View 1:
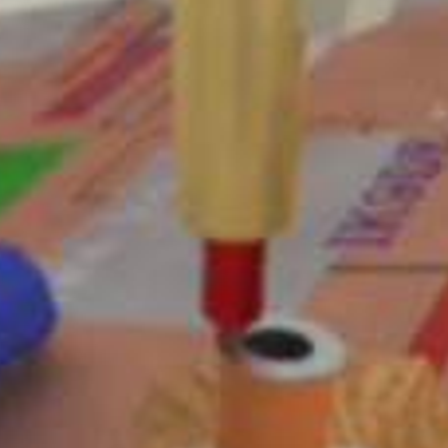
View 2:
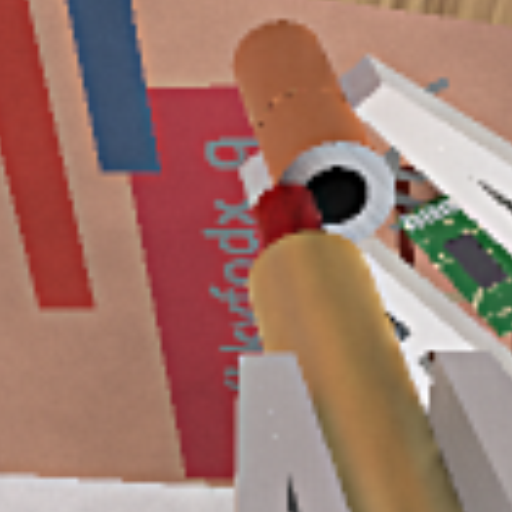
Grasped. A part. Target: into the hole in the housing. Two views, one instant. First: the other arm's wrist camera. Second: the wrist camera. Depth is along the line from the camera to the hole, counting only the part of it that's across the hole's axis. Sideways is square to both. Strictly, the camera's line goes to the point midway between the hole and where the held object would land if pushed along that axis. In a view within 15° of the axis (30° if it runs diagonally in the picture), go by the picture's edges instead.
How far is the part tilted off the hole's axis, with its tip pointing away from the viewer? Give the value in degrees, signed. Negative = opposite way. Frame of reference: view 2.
-6
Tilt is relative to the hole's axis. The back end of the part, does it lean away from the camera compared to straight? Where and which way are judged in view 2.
Yes
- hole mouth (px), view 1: (279, 345)
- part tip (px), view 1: (232, 319)
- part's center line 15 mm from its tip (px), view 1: (235, 167)
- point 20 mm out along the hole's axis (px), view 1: (299, 124)
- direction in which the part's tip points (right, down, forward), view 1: [0.07, 0.87, 0.48]
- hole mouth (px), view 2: (335, 195)
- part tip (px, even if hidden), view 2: (282, 201)
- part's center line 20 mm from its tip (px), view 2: (331, 352)
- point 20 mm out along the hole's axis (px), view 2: (389, 323)
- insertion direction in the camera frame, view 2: [0.00, -0.42, 0.91]
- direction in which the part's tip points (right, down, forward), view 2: [-0.02, -0.51, 0.86]
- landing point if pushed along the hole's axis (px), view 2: (281, 197)
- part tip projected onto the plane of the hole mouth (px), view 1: (231, 326)
